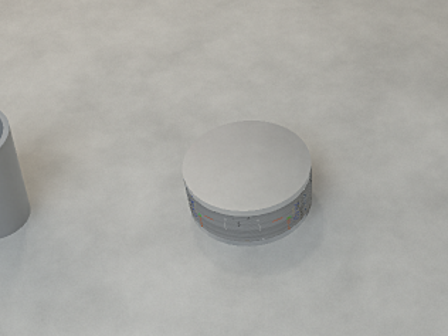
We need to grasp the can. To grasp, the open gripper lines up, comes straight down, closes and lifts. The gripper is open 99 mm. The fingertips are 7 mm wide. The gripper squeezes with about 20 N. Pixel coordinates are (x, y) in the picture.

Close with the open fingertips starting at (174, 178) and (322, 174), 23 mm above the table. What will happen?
It's held firmly, and lifts cleanly.
